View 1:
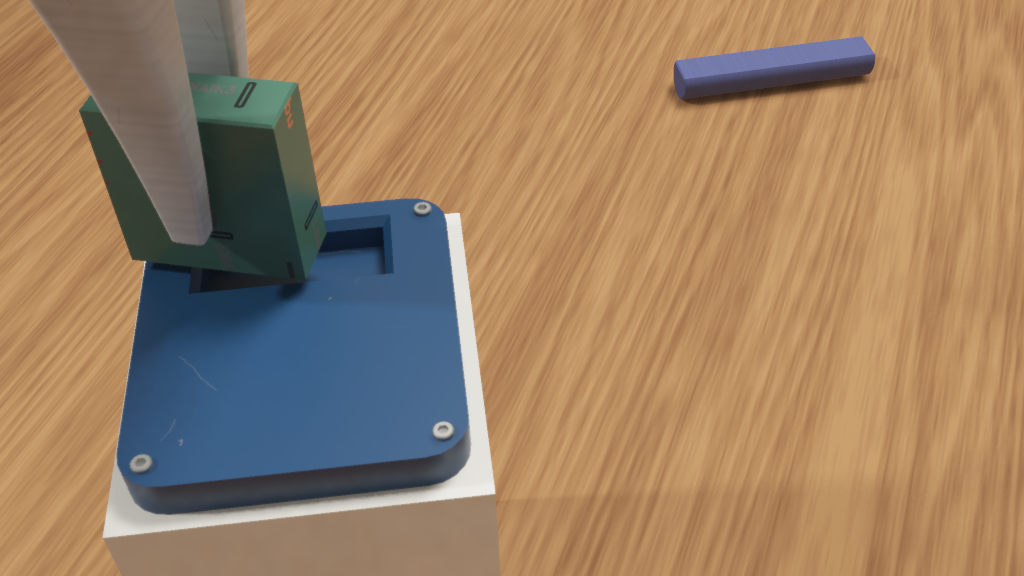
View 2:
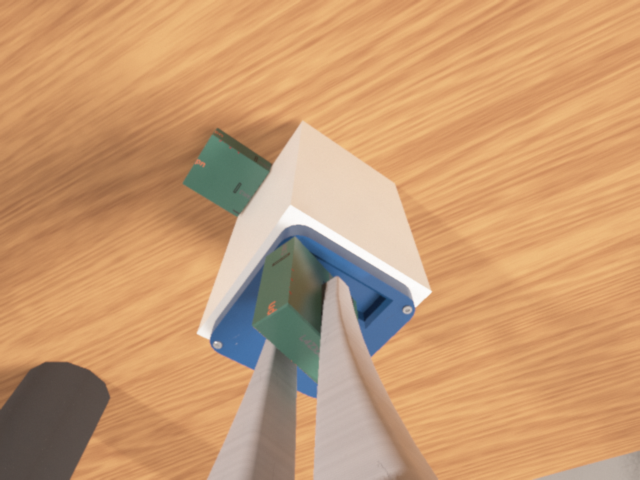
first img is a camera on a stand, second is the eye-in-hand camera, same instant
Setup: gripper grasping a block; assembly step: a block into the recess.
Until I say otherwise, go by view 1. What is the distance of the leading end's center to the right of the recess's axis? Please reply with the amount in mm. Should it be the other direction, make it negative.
-13.5
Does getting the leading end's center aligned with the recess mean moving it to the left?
No
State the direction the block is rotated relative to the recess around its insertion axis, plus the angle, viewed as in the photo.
clockwise, 17°
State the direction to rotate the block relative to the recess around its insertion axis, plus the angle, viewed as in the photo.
counterclockwise, 17°
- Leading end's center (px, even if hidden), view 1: (230, 248)
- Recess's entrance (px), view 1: (292, 252)
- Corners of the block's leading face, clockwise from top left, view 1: (160, 218), (323, 236), (304, 279), (136, 260)
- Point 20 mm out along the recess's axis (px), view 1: (278, 187)
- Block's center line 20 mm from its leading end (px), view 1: (212, 182)
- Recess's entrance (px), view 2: (337, 291)
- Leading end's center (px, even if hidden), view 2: (312, 278)
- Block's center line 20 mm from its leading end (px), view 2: (311, 308)
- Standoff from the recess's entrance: 2.6 mm
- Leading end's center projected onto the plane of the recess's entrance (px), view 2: (312, 275)
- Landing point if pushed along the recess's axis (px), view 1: (232, 256)
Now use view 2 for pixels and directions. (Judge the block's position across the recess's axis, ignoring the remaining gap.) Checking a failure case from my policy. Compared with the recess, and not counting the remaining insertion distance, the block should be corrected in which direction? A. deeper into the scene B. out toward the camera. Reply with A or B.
A
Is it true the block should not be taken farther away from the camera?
No
